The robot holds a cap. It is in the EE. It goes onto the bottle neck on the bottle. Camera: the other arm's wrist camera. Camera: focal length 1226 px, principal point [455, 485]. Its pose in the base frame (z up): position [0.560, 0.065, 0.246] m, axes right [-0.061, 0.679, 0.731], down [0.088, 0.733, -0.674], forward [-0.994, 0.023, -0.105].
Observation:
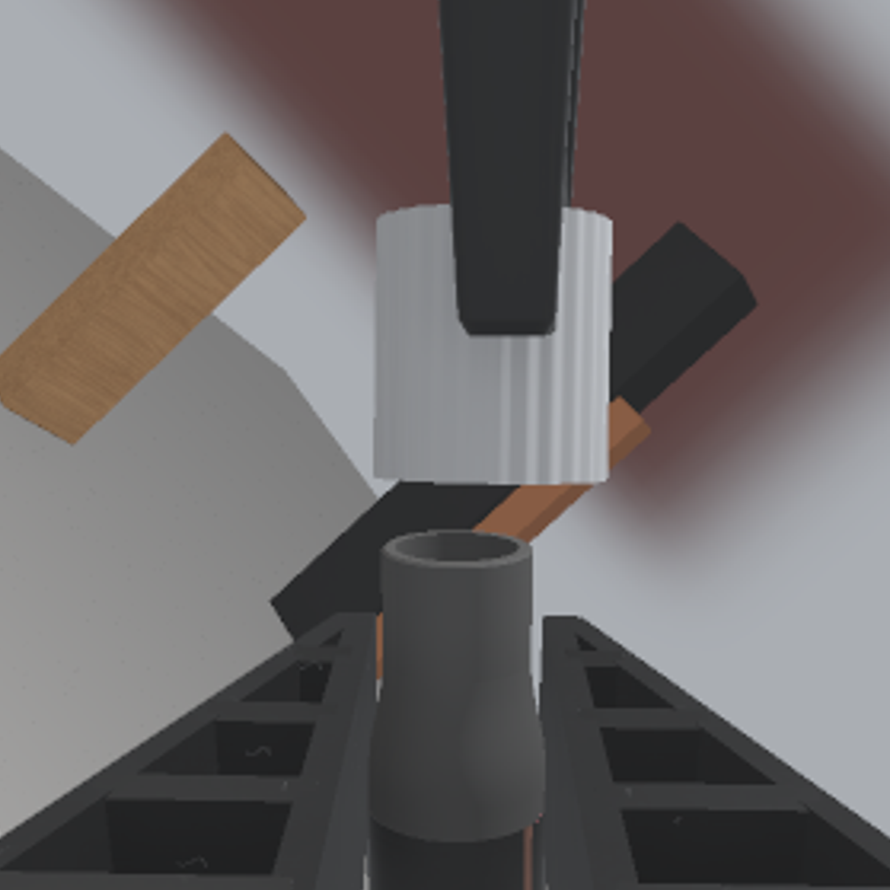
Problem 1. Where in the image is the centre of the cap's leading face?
[489, 478]
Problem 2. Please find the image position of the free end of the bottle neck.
[457, 546]
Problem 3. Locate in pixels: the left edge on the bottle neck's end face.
[381, 546]
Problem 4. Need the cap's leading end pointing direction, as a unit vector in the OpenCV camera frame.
[-0.02, 1.00, 0.05]
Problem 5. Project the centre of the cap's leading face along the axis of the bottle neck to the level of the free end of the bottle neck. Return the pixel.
[489, 558]
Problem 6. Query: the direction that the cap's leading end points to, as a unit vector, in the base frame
[0.04, 0.72, -0.69]
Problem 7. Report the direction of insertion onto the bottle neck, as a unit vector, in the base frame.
[-0.10, 0.72, -0.68]
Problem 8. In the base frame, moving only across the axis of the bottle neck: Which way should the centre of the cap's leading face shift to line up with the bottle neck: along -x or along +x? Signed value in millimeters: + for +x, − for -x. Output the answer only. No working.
-5
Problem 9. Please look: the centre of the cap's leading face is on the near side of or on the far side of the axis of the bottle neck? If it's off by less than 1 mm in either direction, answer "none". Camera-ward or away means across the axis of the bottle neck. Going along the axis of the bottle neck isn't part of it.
near side
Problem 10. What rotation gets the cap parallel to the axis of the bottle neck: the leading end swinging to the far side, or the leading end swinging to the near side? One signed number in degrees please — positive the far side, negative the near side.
8
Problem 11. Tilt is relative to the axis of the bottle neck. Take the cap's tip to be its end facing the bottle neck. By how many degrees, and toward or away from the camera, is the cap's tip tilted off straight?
8 degrees, toward the camera.
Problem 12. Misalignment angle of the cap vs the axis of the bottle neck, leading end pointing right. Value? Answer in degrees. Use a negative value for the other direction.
-1
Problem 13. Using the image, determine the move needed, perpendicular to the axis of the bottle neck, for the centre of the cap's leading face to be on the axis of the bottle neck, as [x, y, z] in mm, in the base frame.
[-4.8, -2.6, -2.1]
